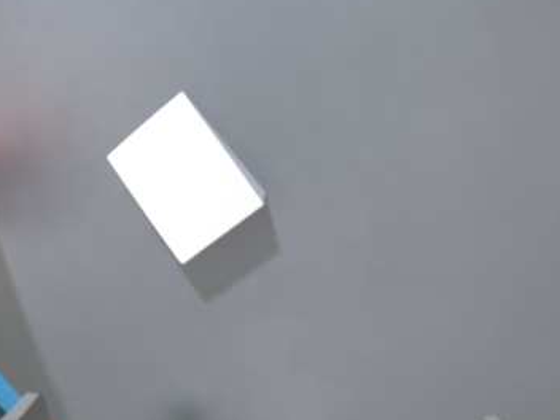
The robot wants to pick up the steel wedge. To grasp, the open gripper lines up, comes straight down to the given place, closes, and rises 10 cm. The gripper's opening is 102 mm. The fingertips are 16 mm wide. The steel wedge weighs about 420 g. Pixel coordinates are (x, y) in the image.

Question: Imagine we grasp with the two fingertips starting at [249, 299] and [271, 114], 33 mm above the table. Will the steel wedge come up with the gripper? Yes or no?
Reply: No
